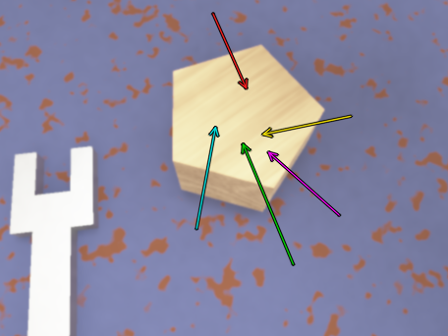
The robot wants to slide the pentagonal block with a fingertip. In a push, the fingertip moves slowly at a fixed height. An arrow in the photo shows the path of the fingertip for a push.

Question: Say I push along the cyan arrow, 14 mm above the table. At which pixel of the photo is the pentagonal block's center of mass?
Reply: (238, 132)

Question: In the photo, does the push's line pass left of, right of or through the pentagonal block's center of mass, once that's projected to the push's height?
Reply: Left of it

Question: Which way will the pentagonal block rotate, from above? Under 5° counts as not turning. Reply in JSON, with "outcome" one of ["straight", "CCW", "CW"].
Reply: {"outcome": "CW"}
